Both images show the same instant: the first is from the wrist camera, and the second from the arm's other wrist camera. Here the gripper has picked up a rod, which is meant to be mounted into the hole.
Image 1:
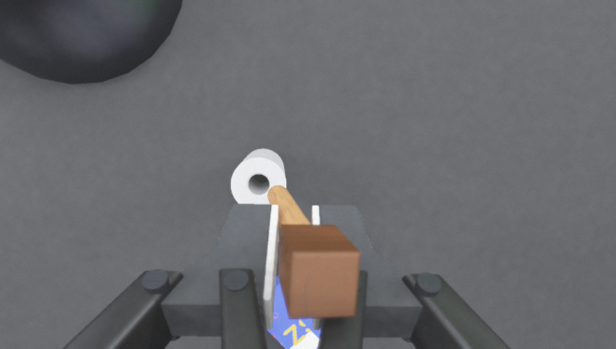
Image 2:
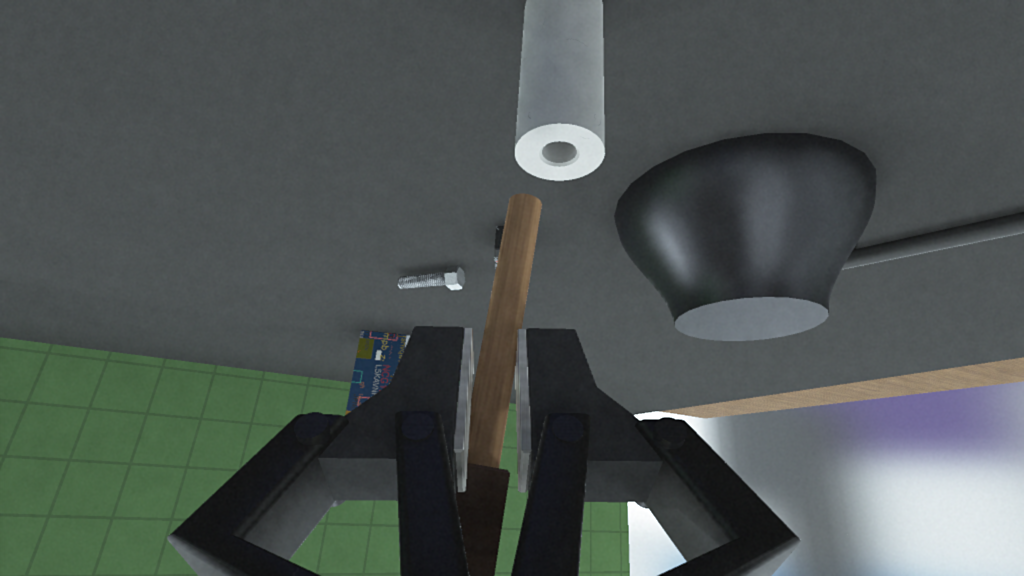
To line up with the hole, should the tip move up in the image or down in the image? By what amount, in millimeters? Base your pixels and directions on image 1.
1.3 mm up
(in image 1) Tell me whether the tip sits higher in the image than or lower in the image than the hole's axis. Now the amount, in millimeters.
1.3 mm lower
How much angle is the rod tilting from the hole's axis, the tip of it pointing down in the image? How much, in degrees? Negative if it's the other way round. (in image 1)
0
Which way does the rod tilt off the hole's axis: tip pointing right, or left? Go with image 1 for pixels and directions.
left
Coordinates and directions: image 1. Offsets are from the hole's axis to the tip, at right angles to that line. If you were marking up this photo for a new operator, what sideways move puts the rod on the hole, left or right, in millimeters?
Left, 7.2 mm
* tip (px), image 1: (277, 195)
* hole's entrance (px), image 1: (258, 184)
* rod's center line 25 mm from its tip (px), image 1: (287, 212)
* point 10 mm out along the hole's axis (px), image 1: (257, 189)
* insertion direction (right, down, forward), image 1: [-0.08, -0.14, 0.99]
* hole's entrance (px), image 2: (559, 154)
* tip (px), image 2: (525, 202)
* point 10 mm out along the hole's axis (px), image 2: (558, 190)
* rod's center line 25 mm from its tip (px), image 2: (506, 308)
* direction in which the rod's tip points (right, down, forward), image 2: [0.16, -0.91, 0.37]
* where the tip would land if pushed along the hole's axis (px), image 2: (528, 149)
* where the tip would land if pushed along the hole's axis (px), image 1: (277, 187)
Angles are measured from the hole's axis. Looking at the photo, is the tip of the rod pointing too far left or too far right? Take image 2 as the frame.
It's pointing too far right.
